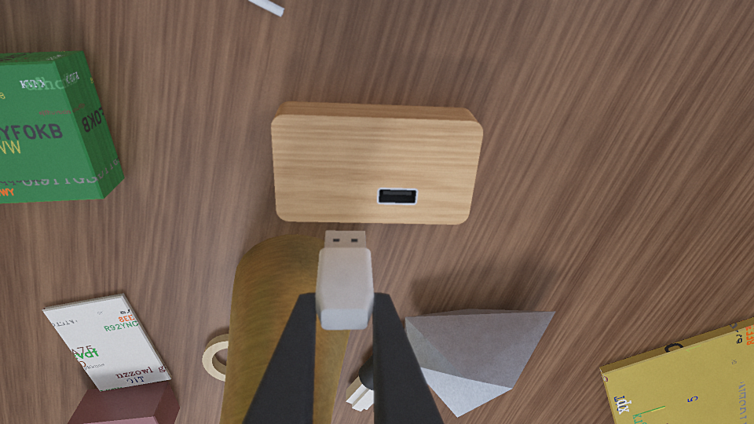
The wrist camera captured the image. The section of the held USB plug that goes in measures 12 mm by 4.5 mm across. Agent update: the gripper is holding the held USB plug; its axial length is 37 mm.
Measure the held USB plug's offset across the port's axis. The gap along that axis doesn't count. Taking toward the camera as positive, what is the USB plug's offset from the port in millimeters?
-2 mm
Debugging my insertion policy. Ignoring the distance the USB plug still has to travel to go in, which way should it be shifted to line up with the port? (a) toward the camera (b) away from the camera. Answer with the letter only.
a
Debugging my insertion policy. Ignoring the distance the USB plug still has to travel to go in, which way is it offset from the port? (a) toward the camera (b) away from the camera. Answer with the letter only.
b
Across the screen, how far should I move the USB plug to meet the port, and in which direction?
18 mm to the right
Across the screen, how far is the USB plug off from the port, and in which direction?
18 mm to the left
